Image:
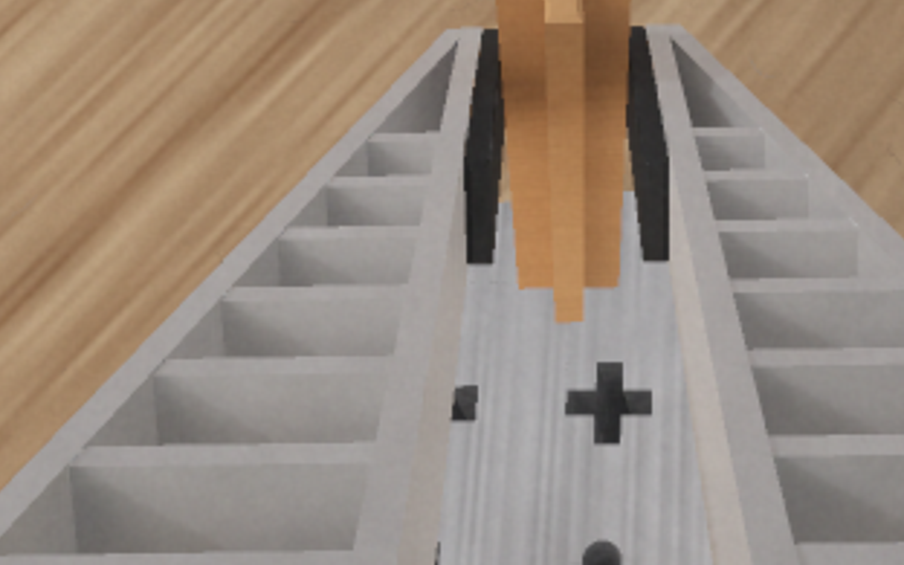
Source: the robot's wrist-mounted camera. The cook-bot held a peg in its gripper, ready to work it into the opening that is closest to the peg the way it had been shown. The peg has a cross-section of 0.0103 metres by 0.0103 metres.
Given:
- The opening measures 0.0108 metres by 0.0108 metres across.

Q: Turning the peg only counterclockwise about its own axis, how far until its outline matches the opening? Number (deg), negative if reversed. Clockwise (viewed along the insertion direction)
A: -4
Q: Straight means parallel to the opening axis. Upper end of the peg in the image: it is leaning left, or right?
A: right
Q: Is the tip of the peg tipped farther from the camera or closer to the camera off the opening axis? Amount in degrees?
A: farther, 5°
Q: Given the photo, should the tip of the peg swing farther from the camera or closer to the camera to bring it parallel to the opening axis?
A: closer
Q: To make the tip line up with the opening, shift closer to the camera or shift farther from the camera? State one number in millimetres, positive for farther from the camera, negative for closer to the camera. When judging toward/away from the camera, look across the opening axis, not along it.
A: +4.2
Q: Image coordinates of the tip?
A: (568, 276)
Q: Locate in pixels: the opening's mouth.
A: (608, 402)
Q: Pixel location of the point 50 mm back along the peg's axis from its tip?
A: (563, 23)
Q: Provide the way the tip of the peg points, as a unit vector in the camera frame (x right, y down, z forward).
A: [0.02, 0.53, 0.85]
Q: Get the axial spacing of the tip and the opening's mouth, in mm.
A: 43.0 mm
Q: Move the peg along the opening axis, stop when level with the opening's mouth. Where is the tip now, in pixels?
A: (622, 431)
